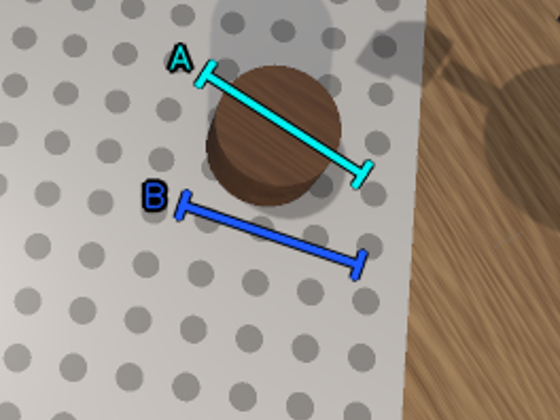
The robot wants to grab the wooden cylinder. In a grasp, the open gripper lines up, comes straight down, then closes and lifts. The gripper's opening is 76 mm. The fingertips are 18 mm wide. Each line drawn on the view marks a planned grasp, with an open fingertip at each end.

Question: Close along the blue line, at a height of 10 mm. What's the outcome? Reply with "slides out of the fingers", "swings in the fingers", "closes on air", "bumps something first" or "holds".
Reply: closes on air
